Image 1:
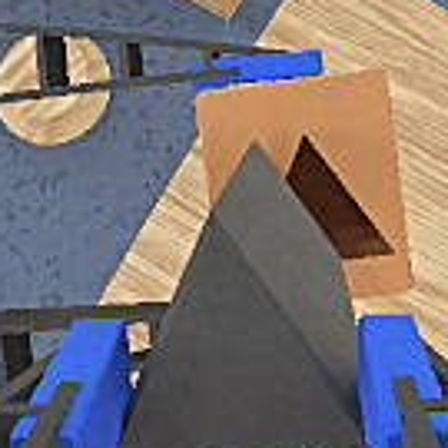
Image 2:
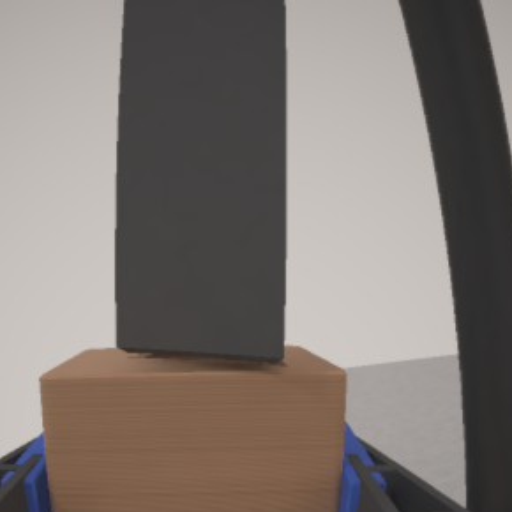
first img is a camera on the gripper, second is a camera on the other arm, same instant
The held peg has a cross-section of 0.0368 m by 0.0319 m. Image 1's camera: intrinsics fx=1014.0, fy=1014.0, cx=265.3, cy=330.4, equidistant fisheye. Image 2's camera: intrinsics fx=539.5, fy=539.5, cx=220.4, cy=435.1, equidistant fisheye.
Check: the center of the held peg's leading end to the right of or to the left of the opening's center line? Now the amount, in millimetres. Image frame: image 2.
1 mm left

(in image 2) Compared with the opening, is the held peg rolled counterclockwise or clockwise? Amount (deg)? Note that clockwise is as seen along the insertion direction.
2 deg clockwise

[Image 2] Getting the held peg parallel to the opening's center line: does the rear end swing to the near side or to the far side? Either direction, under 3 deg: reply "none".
none

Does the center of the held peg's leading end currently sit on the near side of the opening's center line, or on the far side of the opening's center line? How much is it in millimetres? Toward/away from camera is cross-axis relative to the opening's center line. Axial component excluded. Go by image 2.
13 mm to the near side

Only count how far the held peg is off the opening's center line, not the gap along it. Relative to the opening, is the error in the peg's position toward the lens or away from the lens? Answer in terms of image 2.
Toward the lens
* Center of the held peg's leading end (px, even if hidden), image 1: x=263, y=221
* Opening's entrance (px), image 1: x=315, y=220
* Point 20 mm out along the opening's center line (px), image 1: x=317, y=231
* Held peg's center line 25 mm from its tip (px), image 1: x=260, y=237
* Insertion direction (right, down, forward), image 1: [0.03, -0.23, 0.97]
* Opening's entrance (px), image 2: x=225, y=355
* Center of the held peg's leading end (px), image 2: x=219, y=352
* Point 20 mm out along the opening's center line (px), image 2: x=224, y=267
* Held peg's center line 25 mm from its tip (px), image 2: x=221, y=229
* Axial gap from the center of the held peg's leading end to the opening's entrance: 2 mm
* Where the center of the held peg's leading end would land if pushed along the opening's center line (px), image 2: x=219, y=362
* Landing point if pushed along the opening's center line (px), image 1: x=263, y=220
